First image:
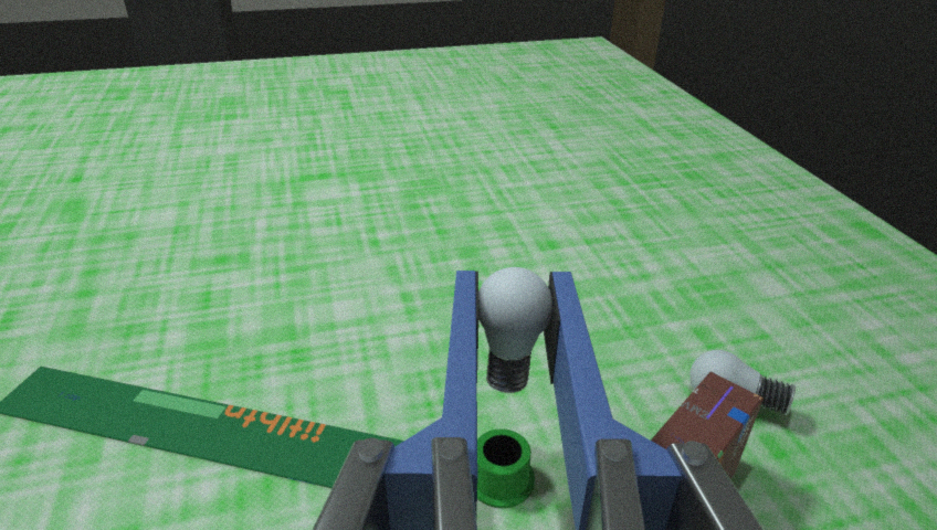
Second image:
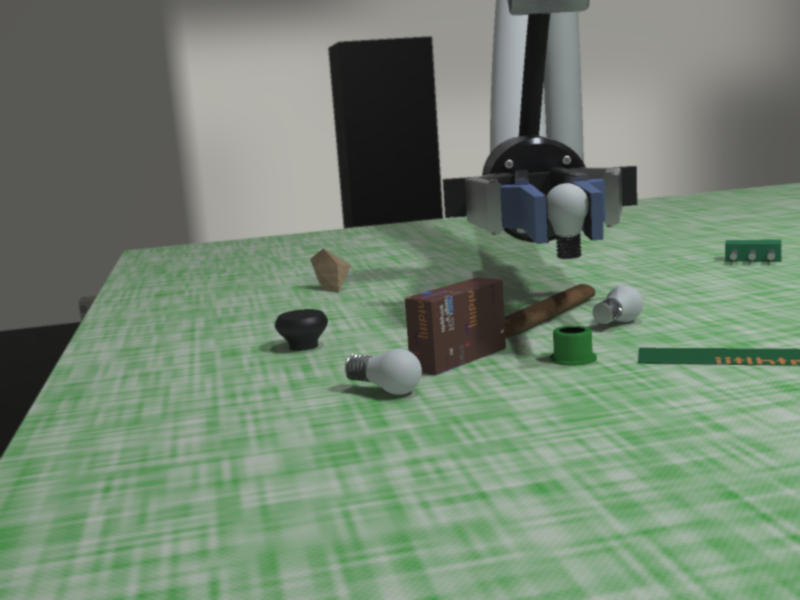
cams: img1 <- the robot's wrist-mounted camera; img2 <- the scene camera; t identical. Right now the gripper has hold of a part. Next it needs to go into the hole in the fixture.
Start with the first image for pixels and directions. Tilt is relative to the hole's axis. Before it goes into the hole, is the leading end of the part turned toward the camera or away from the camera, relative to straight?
toward

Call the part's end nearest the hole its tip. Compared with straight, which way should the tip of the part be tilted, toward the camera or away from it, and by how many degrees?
Away from the camera, 7°

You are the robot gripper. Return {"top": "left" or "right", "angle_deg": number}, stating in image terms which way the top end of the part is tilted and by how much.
{"top": "right", "angle_deg": 2}

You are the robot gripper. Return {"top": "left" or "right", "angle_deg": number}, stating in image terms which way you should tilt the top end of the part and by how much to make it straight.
{"top": "left", "angle_deg": 2}

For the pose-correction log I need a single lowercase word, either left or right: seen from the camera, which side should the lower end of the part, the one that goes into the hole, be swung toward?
right

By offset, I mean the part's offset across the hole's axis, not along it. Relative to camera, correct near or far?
Far

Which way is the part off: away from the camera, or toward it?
toward

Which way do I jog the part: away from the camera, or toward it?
away
